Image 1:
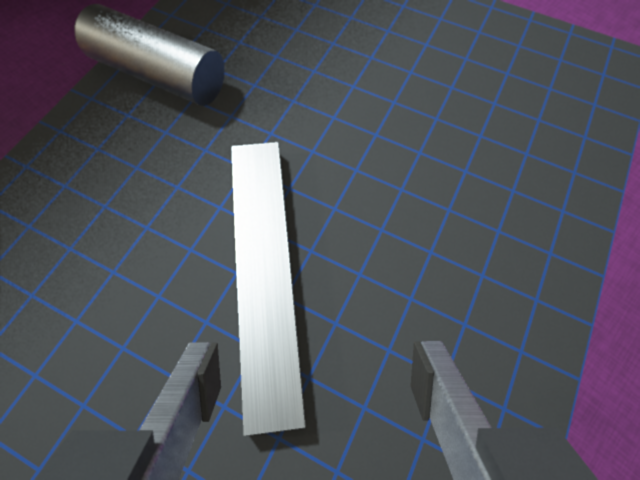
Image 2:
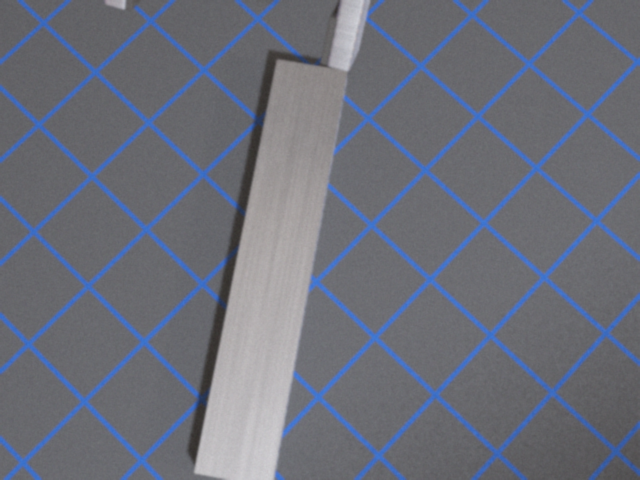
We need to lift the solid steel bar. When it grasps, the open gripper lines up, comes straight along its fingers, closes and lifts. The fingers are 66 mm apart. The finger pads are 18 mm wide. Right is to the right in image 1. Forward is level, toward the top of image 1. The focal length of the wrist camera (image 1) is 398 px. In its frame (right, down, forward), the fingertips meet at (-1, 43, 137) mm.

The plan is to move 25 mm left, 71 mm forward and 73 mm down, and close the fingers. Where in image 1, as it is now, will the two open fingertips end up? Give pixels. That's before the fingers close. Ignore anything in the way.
(216, 251) and (329, 250)

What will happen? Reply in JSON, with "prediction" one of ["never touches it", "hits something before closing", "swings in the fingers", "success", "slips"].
{"prediction": "success"}

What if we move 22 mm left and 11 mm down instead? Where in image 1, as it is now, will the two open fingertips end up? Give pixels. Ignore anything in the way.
(165, 368) and (345, 367)

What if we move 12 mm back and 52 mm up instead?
(159, 397) and (470, 395)
